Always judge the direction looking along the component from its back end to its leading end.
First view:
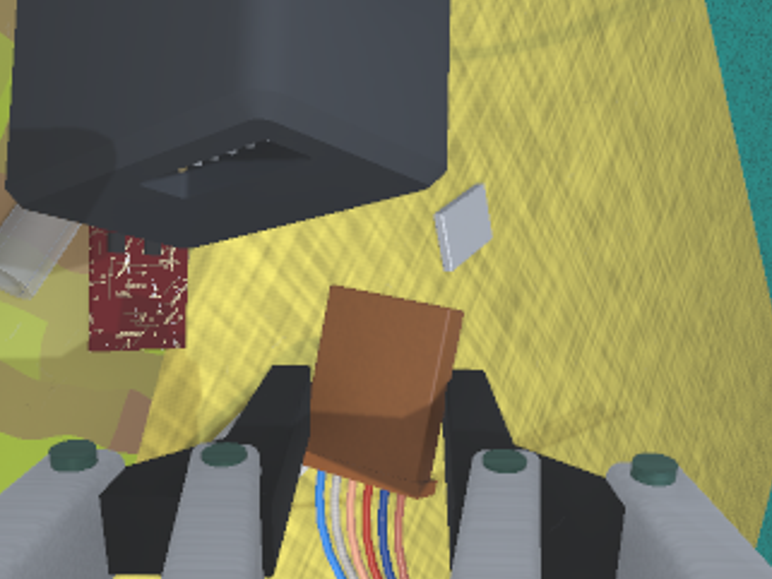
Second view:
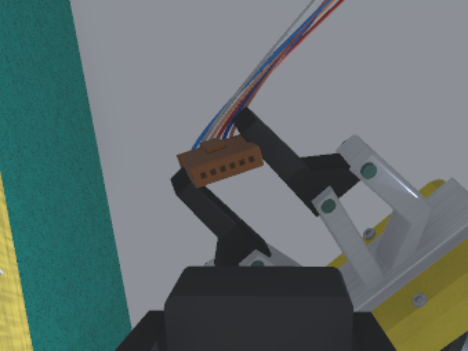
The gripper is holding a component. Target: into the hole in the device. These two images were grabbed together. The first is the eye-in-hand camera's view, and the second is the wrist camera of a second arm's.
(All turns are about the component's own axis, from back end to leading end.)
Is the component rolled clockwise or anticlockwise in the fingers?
Anticlockwise

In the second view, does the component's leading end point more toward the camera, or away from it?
Toward
